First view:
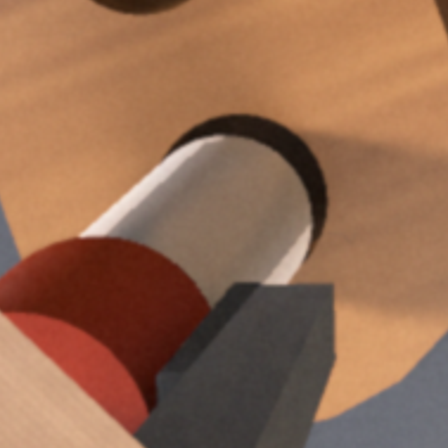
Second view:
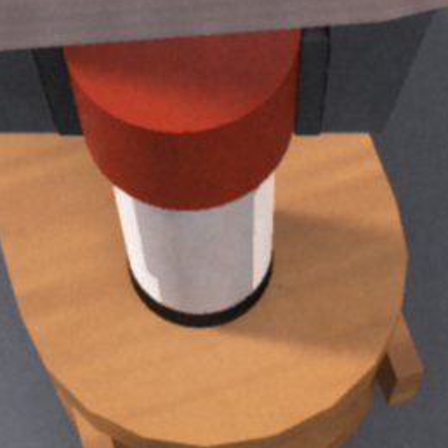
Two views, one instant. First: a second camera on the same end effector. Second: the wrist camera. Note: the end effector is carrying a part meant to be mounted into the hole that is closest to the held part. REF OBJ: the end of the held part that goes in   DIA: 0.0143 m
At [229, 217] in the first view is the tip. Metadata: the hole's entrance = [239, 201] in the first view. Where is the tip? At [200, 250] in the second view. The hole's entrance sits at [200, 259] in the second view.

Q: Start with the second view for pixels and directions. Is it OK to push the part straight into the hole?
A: Yes. It's lined up and straight, so slide it straight in.

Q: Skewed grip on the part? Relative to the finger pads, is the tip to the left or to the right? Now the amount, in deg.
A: 0 deg

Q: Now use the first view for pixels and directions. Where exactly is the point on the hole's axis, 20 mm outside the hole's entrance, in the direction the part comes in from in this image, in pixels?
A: [155, 292]

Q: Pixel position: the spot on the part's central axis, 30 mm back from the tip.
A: [86, 372]

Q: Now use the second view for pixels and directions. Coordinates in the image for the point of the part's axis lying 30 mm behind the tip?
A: [187, 103]

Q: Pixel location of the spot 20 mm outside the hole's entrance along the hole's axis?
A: [193, 173]

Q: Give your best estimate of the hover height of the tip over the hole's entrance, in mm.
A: 3.1 mm

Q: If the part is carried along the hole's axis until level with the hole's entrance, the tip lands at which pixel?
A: [201, 261]

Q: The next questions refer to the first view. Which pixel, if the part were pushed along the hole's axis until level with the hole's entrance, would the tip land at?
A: [240, 205]
